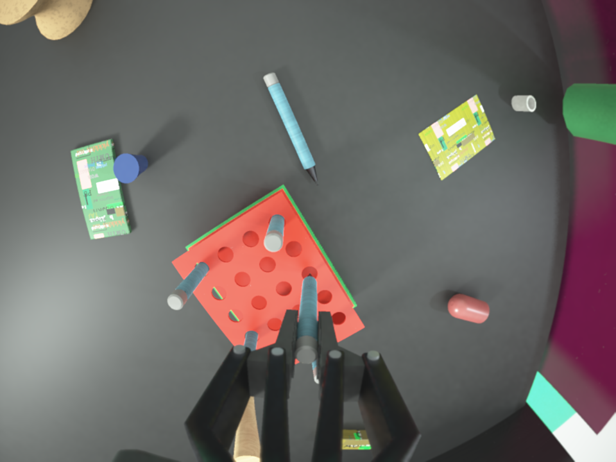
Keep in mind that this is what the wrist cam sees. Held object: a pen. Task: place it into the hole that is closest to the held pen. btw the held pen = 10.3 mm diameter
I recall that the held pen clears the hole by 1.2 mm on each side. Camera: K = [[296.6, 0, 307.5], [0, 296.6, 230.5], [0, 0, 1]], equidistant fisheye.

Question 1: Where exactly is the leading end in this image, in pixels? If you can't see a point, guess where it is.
[310, 273]
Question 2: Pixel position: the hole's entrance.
[309, 273]
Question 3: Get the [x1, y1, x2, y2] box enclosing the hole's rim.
[301, 266, 317, 281]
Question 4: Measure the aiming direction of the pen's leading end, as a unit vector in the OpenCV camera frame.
[0.02, -0.22, 0.98]
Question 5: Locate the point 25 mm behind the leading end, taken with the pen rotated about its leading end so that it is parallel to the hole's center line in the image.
[312, 286]
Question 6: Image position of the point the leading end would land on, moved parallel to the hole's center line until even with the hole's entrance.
[309, 273]
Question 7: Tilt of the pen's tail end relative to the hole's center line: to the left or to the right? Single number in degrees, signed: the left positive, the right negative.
5
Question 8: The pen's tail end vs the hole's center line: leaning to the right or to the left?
left
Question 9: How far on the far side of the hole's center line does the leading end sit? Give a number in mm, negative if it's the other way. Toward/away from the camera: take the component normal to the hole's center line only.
-0.7
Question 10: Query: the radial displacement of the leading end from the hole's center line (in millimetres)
0.8
